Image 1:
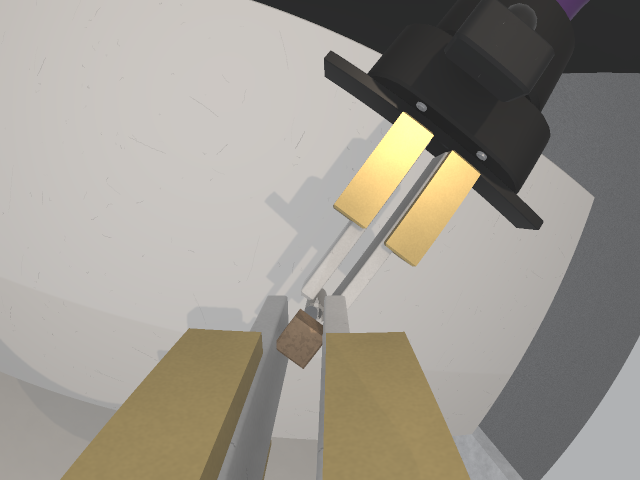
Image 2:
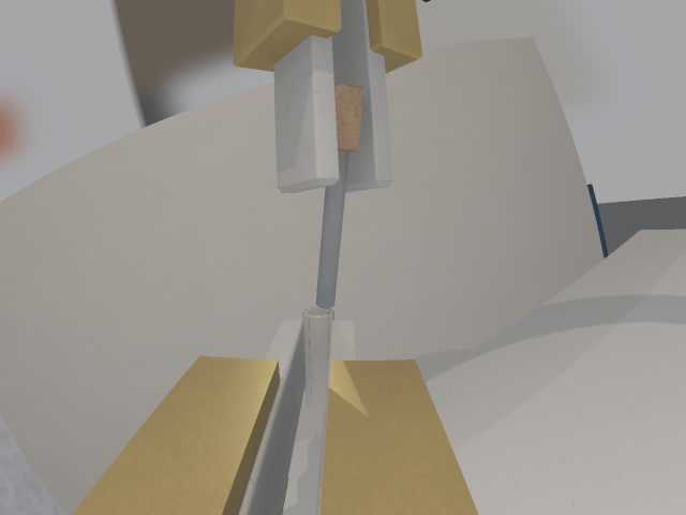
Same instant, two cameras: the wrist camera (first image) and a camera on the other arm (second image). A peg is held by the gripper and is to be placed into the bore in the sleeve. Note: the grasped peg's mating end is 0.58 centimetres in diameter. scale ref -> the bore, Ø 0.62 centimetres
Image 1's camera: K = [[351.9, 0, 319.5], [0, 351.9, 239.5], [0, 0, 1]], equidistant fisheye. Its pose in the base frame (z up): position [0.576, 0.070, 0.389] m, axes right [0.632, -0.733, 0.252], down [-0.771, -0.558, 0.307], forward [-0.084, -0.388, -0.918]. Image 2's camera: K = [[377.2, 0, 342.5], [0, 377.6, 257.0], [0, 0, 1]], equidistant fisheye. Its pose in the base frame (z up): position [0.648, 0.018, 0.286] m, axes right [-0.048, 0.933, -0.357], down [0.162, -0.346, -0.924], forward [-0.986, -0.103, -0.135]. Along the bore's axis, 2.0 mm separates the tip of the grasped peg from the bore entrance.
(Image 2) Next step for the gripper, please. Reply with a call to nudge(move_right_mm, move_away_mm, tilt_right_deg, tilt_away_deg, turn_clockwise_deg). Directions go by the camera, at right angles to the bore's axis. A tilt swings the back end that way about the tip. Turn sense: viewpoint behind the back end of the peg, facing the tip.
nudge(-2.1, 0.2, -5, 8, 0)
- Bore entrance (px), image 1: (315, 313)
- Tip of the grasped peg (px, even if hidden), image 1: (311, 312)
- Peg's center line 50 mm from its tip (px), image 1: (303, 333)
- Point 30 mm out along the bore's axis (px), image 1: (311, 337)
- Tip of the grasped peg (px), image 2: (325, 305)
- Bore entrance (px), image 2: (318, 311)
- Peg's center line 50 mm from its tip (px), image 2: (340, 139)
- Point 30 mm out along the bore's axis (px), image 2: (317, 214)
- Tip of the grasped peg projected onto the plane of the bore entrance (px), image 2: (325, 311)
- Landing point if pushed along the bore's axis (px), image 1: (311, 310)
